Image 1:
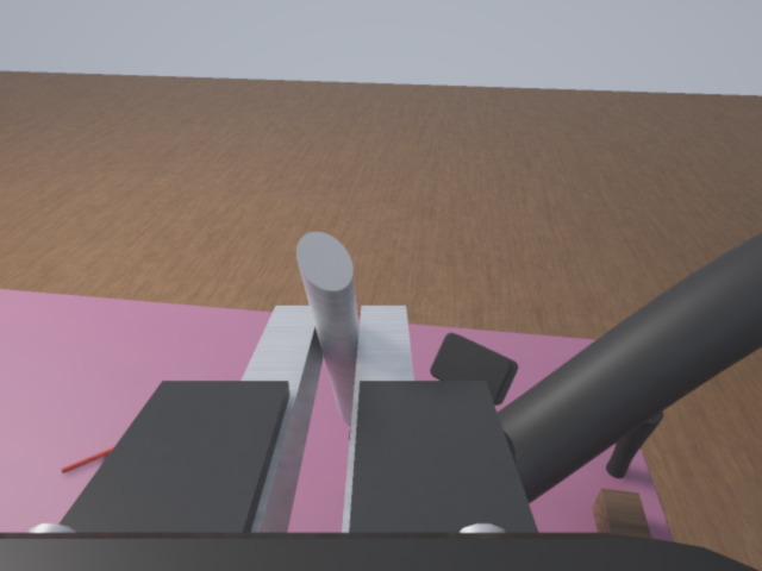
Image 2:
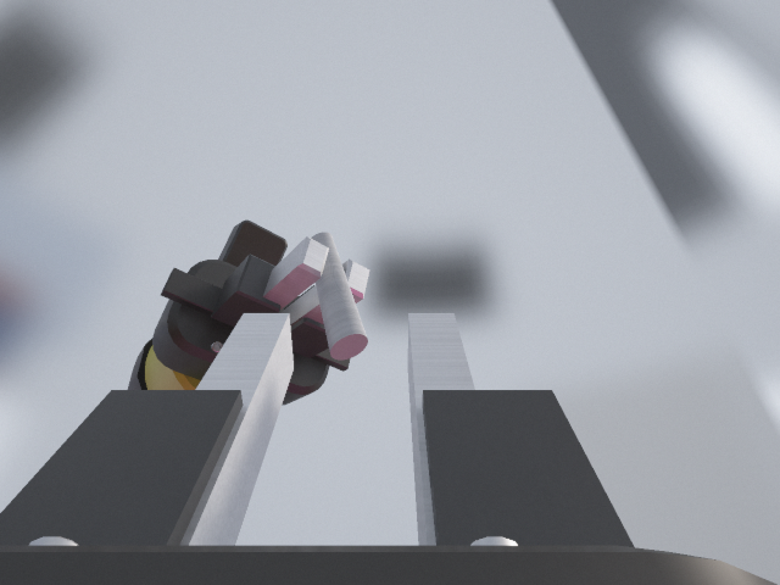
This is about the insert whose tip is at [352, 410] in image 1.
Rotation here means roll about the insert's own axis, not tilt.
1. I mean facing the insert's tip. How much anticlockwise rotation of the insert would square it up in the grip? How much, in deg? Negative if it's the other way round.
31

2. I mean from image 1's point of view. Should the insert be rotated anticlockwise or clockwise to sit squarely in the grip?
clockwise

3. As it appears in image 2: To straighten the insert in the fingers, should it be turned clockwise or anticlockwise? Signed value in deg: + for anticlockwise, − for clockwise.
31

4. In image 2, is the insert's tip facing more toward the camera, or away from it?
toward

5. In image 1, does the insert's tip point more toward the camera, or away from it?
away

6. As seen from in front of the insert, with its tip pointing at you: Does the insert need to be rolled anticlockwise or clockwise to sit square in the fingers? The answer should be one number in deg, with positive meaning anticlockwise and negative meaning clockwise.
31
